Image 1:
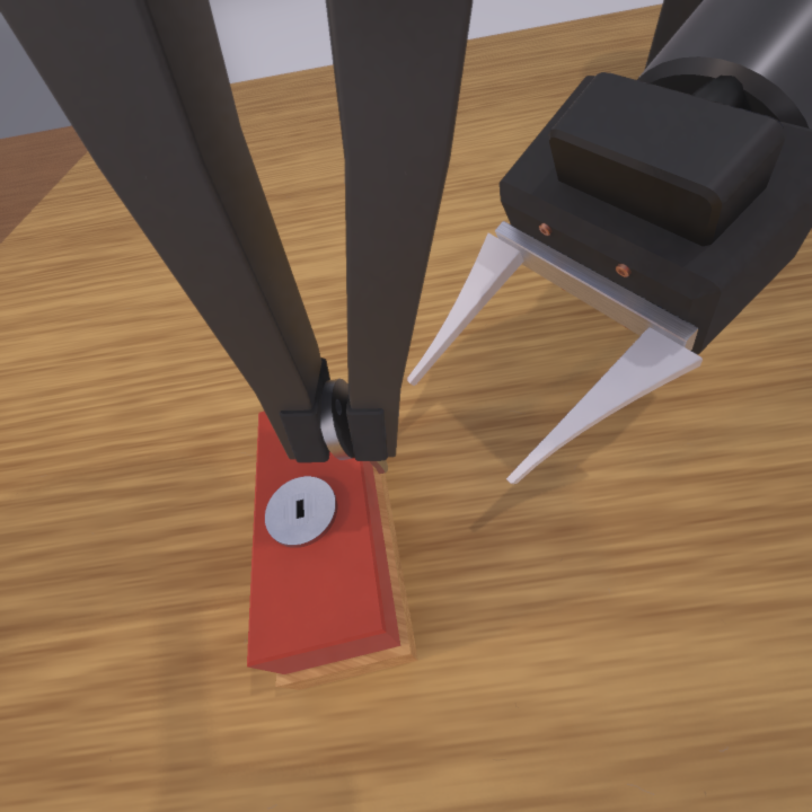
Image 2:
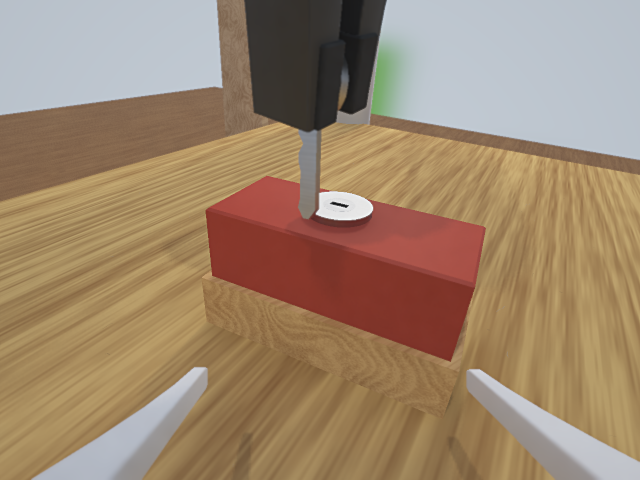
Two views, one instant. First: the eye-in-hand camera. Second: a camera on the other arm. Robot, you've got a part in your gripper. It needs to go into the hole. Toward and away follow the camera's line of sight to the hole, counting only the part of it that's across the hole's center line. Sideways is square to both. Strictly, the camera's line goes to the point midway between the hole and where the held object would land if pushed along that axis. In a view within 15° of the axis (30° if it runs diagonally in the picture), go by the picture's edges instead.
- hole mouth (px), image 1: (300, 508)
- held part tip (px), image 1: (384, 468)
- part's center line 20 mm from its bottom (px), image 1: (364, 445)
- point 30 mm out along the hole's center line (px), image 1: (266, 468)
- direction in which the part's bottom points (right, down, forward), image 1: [0.24, 0.48, 0.85]
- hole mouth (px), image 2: (339, 204)
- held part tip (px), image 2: (307, 217)
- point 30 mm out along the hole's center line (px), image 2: (346, 125)
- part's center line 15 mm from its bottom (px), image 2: (308, 167)
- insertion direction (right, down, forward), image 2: [-0.06, 0.86, 0.50]
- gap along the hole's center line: 9.3 mm
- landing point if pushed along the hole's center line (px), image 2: (306, 244)
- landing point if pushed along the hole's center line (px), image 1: (389, 480)

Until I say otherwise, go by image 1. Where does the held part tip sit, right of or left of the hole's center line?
right

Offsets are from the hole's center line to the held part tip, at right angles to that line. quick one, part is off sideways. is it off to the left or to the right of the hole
to the right

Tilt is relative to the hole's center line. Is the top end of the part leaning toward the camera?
Yes

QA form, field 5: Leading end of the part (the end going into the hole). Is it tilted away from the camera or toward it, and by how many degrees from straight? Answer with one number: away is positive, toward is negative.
2°

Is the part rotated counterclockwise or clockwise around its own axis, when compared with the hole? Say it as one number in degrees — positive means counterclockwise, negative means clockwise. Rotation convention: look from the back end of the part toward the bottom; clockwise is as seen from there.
-9

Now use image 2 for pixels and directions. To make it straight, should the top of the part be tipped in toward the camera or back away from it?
It should be tipped 10 degrees in toward the camera.

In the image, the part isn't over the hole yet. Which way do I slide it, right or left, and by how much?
Right, 10.2 mm

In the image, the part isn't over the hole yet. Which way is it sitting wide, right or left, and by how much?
Left, 10.2 mm
